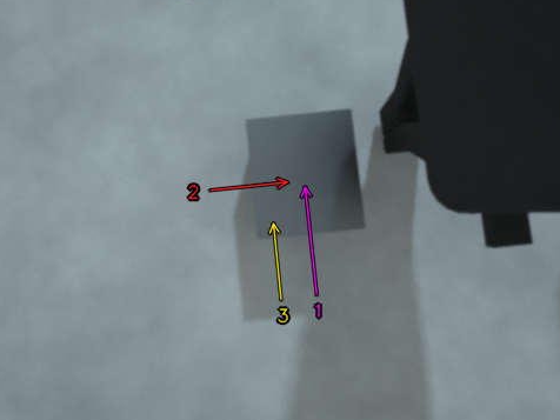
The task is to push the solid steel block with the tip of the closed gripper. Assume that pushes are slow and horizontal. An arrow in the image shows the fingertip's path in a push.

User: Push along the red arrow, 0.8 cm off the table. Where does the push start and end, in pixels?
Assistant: From [210, 190] to [287, 182]

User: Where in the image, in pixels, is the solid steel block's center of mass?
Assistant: [303, 177]

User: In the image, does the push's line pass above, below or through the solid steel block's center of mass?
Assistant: Through it

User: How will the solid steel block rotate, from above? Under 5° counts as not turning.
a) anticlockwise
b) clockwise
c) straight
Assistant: c
